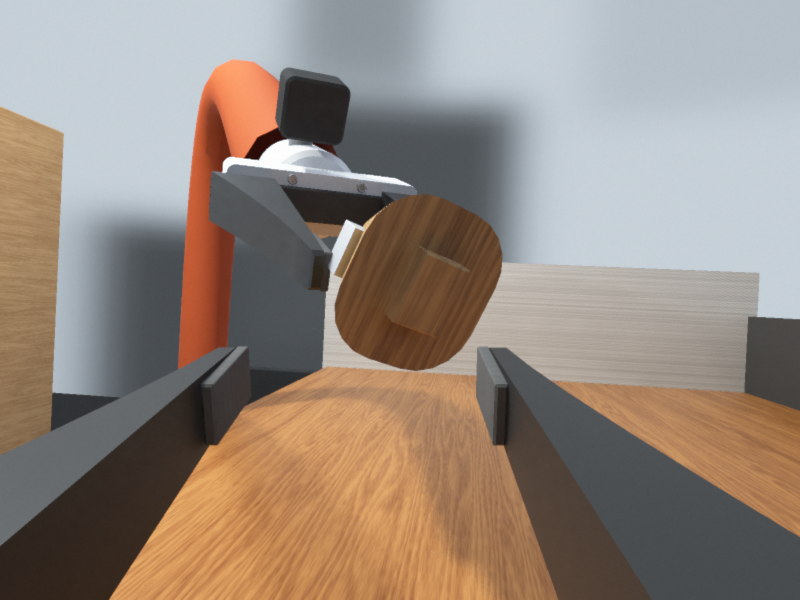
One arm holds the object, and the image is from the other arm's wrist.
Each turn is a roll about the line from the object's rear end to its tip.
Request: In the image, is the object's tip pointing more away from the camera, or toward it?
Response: toward
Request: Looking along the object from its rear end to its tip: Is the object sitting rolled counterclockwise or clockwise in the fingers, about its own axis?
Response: counterclockwise
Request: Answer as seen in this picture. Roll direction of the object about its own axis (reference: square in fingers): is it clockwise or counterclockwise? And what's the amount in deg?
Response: clockwise, 17°
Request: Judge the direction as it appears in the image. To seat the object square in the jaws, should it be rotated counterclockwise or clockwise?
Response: counterclockwise
